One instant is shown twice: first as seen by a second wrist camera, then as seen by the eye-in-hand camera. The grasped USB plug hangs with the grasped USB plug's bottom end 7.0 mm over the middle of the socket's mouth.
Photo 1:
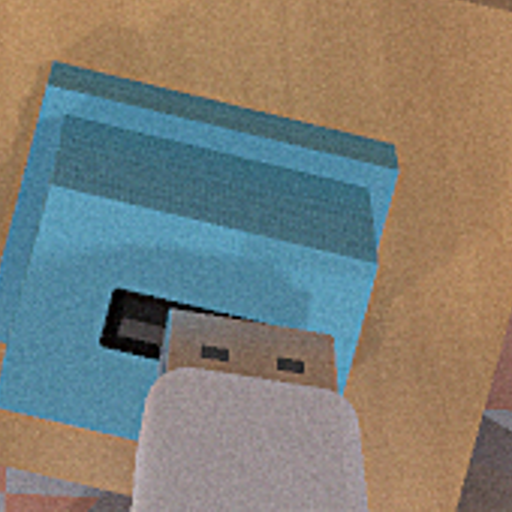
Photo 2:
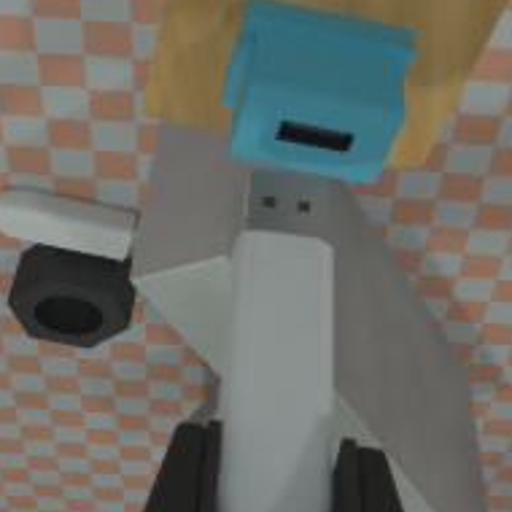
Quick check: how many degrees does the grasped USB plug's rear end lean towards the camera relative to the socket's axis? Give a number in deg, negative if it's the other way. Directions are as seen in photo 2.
-1.2

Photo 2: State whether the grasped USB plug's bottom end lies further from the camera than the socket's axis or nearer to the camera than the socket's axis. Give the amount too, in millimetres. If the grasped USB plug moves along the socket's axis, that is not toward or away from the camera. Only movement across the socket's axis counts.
Further, 2.6 mm

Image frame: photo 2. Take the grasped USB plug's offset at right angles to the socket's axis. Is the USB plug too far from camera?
Yes

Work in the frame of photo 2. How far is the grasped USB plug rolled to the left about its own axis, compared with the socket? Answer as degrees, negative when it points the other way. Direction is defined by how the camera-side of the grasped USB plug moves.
4.4

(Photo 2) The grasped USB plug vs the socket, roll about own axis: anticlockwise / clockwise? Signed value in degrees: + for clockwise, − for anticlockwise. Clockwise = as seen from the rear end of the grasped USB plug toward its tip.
-4.4
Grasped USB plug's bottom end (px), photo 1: (246,350)
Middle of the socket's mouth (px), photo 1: (185,335)
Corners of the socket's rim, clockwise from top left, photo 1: (113,286), (273,324), (257,384), (97,346)
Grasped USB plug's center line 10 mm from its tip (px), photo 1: (247,423)
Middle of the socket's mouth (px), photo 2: (315,136)
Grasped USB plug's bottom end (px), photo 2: (285,181)
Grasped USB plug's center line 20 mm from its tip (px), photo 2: (279,301)
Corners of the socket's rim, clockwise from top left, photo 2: (282,119), (355,134), (347,153), (274,139)
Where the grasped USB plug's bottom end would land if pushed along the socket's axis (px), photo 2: (287,146)
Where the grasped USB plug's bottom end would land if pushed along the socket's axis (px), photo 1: (246,302)
